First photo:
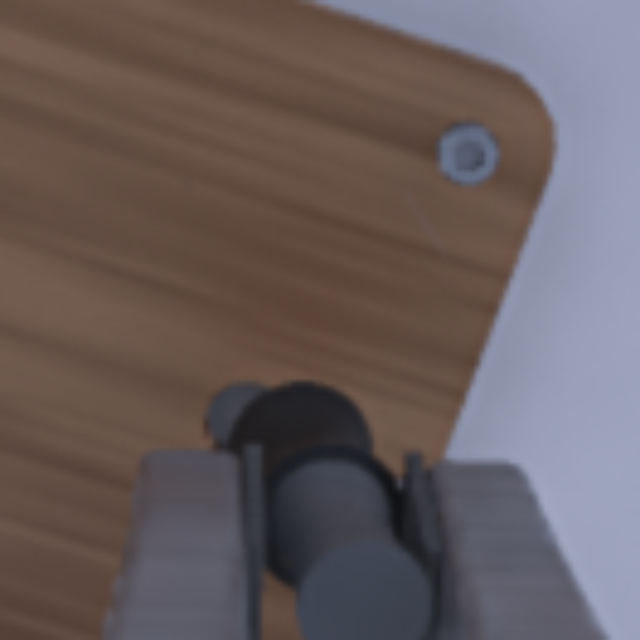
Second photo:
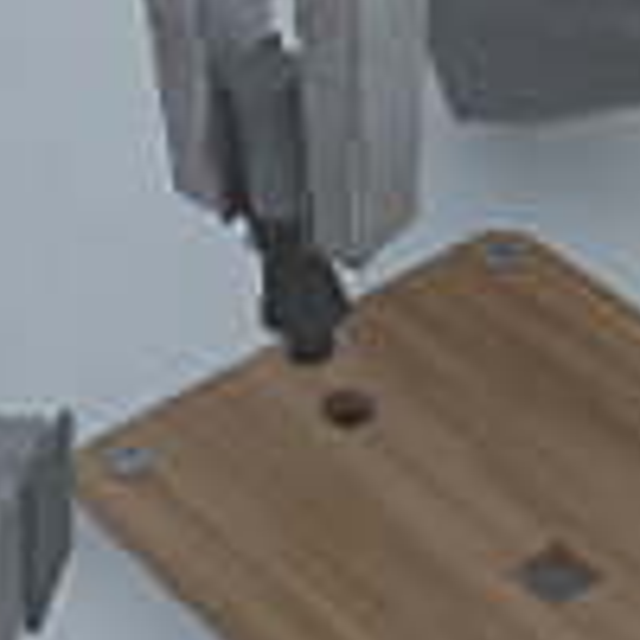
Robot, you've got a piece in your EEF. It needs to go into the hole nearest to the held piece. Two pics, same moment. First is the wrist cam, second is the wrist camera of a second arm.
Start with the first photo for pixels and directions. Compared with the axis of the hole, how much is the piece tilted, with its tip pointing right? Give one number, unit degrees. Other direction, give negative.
-6
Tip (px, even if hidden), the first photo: (289, 428)
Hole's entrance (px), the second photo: (347, 407)
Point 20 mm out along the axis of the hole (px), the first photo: (251, 528)
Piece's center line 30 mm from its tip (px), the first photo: (360, 598)
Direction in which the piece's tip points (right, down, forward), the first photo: [-0.09, -0.30, 0.95]
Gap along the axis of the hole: 7.7 mm

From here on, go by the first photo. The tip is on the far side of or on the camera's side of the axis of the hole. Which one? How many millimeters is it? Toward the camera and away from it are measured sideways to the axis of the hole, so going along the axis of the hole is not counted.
Camera's side, 2.0 mm

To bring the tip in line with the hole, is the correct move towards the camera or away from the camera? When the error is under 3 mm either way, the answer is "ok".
ok
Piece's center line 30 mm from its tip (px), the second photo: (267, 83)
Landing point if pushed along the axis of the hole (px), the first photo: (286, 391)
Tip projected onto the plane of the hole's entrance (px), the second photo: (314, 411)
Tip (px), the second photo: (311, 352)
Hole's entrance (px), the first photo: (248, 424)

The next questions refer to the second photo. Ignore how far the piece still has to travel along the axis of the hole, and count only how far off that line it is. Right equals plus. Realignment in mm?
3.3 mm

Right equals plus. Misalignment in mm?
-3.3 mm
